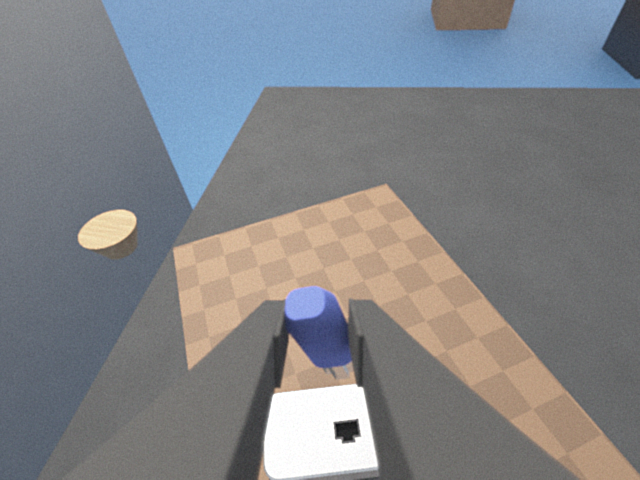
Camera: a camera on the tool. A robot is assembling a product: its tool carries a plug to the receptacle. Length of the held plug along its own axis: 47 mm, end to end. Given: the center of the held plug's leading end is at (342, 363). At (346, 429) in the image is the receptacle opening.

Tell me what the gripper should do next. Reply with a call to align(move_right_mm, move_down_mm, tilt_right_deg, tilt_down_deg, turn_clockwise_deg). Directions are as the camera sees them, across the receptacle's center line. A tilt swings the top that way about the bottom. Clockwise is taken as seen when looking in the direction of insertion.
align(1.7, 1.7, 12, -3, -5)

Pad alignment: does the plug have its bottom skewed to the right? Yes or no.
yes

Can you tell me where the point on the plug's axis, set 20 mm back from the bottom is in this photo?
(329, 342)

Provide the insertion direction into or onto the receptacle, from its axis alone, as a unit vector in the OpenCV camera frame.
[0.06, 0.68, 0.73]

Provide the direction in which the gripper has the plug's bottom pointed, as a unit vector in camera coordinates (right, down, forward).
[0.26, 0.61, 0.75]

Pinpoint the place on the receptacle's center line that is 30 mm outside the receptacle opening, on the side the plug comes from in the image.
(346, 410)

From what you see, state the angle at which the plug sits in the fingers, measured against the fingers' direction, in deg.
51

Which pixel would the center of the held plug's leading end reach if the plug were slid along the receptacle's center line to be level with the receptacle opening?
(343, 425)

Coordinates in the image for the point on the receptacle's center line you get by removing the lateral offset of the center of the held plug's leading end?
(346, 368)

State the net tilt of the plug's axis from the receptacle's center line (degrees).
12
